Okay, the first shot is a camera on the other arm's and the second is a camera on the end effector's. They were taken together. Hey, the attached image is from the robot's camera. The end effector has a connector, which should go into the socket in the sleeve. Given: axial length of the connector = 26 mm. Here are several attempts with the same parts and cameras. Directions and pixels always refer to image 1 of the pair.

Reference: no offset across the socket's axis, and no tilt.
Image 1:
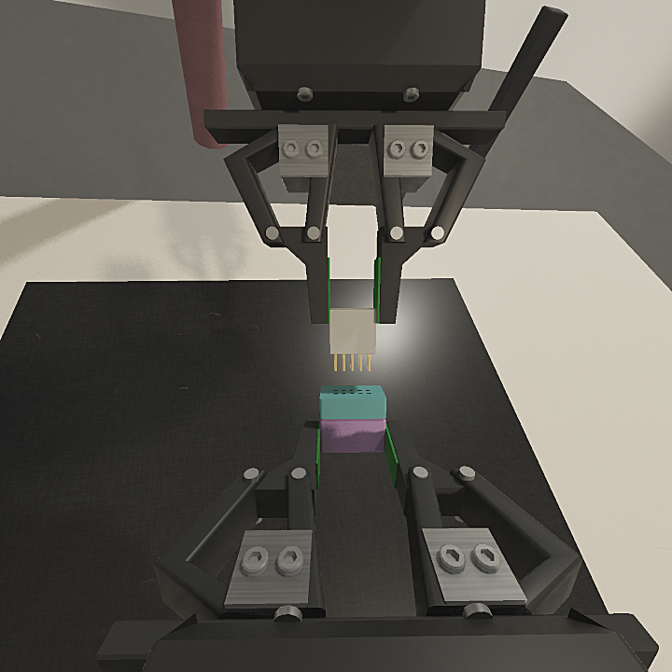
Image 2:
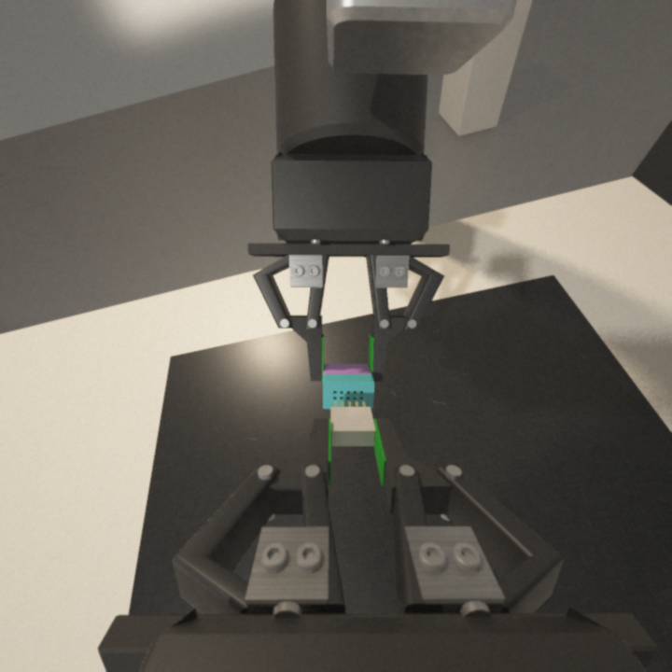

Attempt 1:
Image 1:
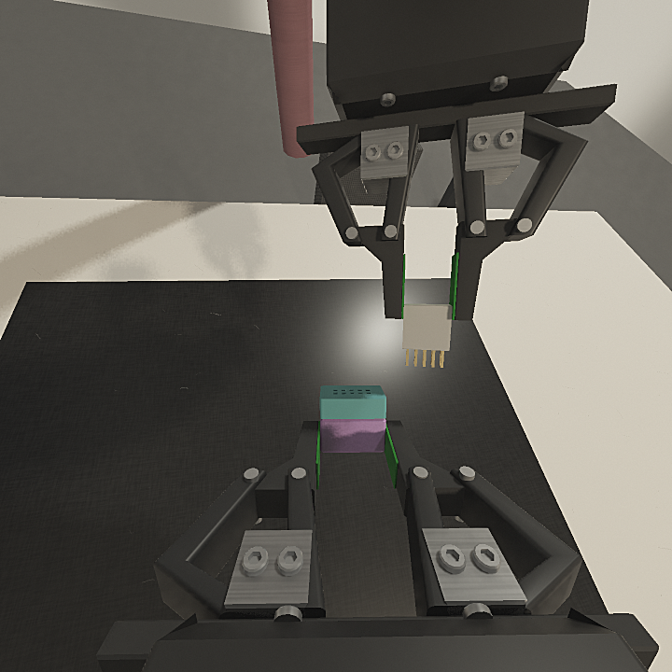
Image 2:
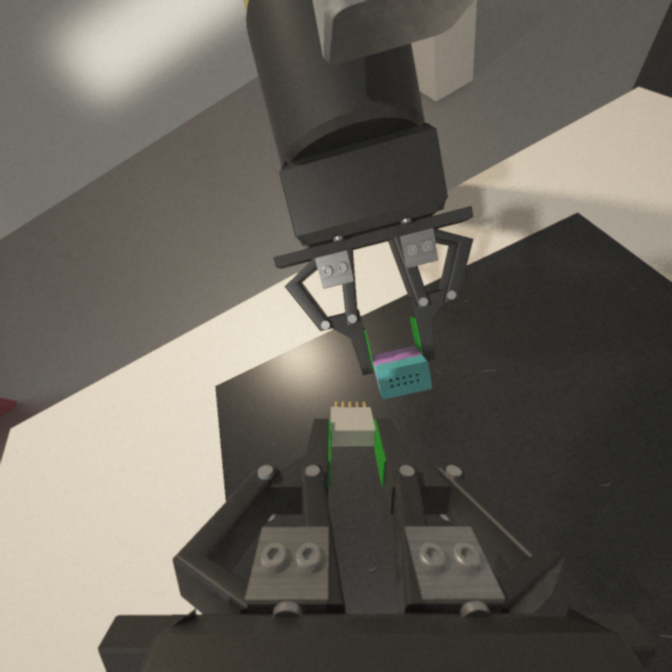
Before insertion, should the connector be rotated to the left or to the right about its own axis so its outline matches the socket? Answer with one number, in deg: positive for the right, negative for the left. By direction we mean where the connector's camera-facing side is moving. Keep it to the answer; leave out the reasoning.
14

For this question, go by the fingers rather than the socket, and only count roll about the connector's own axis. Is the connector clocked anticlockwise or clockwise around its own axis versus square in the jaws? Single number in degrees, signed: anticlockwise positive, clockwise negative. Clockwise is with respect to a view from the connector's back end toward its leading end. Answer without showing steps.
0

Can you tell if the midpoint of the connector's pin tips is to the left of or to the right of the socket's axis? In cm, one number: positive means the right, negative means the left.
3.0

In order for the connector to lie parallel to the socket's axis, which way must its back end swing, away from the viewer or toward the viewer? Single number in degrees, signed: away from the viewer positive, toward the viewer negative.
1
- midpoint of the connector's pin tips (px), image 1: [423, 365]
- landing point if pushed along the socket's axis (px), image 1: [422, 390]
